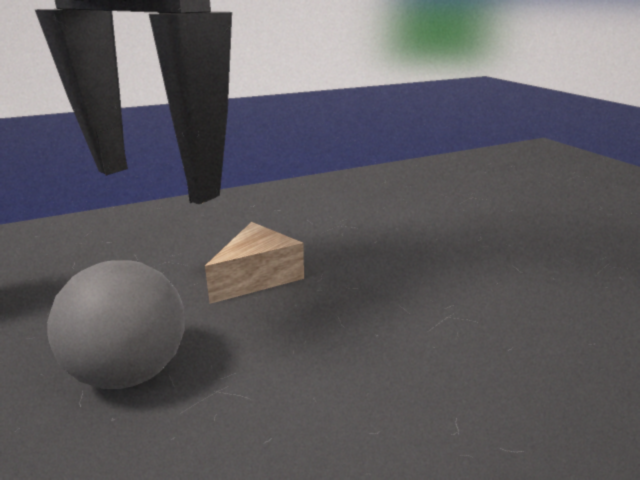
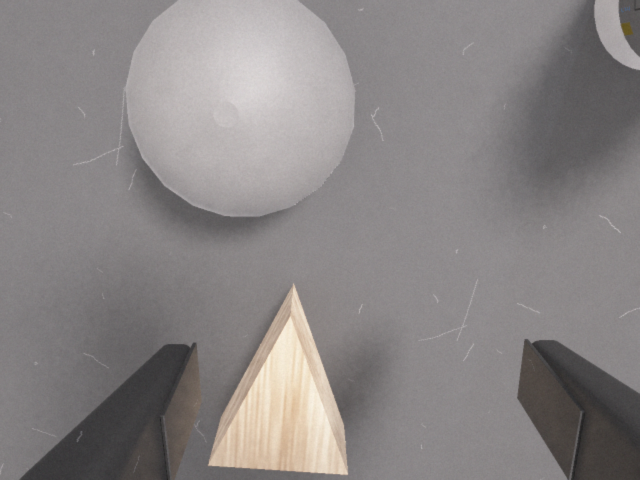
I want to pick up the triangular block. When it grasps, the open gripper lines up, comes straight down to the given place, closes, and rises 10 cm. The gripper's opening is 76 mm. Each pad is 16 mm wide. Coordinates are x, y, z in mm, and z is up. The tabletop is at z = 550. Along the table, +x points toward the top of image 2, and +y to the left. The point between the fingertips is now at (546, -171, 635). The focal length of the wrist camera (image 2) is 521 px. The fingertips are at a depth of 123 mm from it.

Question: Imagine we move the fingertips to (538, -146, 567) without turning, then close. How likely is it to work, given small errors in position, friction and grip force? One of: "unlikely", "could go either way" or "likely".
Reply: could go either way

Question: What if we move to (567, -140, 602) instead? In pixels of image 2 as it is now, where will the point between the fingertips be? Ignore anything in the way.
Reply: (240, 242)

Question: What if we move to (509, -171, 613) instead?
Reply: (351, 440)

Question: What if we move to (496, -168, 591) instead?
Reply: (336, 429)

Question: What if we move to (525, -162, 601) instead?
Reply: (318, 369)

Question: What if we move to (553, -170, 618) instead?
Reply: (350, 312)

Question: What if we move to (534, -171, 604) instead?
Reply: (350, 349)
